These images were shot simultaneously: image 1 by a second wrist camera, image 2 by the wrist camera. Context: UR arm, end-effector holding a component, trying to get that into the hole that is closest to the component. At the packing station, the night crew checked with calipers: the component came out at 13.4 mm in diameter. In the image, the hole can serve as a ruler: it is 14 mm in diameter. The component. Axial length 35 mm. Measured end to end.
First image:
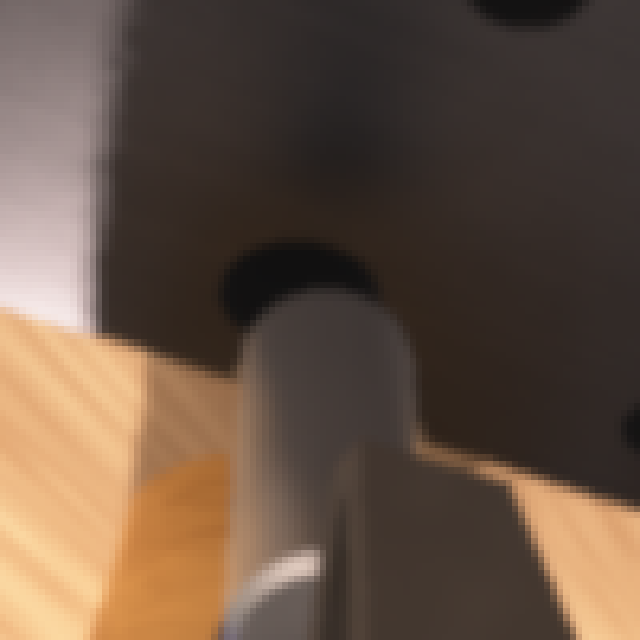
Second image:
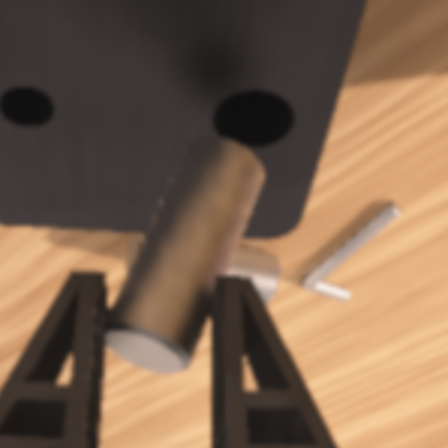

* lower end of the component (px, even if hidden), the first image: [326, 360]
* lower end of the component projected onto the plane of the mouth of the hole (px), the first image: [331, 262]
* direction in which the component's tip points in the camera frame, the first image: [-0.03, -0.54, 0.84]
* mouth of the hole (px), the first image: [299, 296]
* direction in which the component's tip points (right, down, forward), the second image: [0.35, -0.80, 0.49]
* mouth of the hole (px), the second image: [253, 120]
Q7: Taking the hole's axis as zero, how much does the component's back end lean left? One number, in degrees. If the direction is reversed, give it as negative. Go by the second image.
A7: 20
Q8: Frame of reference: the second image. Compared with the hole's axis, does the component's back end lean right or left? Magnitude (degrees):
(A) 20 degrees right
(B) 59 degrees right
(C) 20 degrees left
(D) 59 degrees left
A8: C
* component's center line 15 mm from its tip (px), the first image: [327, 464]
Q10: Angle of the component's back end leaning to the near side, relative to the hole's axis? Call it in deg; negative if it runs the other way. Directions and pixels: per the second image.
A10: -3
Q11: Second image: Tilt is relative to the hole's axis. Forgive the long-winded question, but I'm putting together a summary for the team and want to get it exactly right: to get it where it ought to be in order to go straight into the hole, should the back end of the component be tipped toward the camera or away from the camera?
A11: Toward
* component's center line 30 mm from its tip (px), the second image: [157, 320]
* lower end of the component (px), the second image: [225, 161]
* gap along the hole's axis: 10.7 mm
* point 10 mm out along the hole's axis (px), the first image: [293, 387]
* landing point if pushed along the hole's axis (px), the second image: [223, 115]
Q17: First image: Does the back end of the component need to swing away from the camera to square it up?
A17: Yes
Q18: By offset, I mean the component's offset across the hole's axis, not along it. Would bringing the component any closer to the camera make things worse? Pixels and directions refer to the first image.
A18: Yes
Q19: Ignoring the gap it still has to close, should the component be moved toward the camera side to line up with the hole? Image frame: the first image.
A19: No
